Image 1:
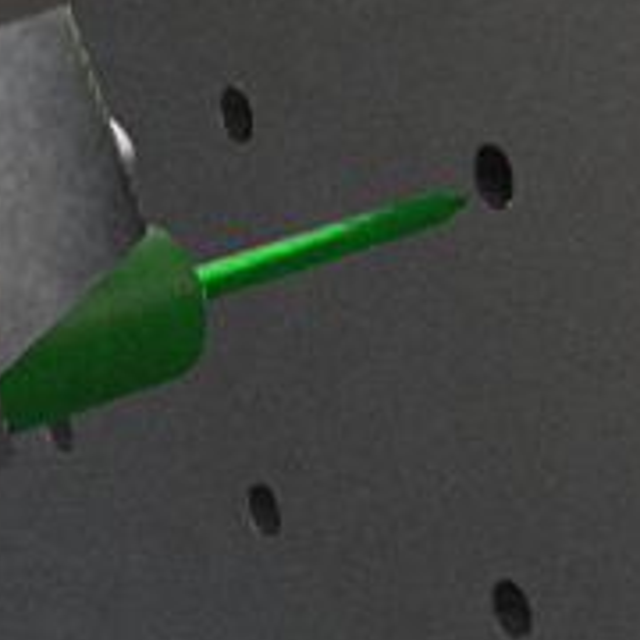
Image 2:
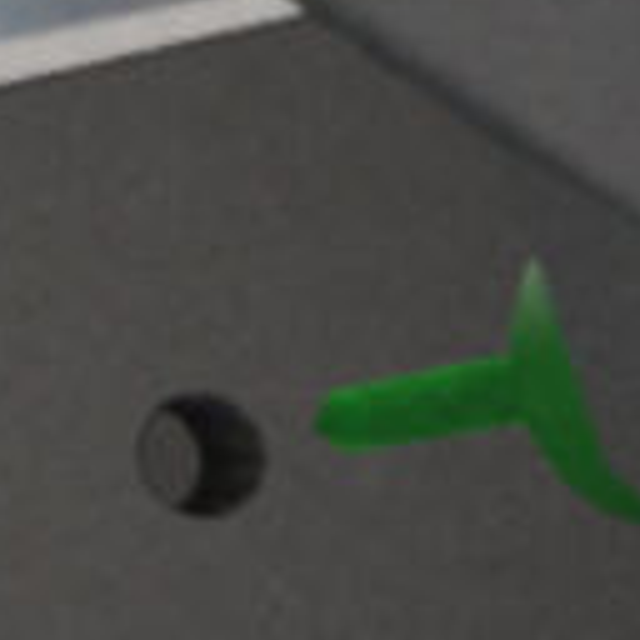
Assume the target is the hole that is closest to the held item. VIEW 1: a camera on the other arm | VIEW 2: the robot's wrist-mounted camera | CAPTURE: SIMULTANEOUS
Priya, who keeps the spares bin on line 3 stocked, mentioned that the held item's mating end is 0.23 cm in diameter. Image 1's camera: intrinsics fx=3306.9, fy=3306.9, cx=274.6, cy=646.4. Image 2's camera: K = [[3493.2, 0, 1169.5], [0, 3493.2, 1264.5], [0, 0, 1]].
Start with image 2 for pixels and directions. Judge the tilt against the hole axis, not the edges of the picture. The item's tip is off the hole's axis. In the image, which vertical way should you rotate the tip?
Up
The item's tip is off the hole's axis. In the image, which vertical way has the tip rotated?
Down
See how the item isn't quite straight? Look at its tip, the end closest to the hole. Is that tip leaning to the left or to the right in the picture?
Left
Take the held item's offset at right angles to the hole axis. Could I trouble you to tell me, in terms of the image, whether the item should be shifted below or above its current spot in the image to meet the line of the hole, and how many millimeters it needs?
Below, 1 mm
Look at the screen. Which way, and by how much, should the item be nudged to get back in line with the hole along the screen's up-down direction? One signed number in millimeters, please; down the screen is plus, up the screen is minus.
+1 mm
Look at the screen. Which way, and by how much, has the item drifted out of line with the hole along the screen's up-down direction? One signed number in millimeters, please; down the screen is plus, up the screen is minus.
-1 mm
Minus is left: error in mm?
4 mm
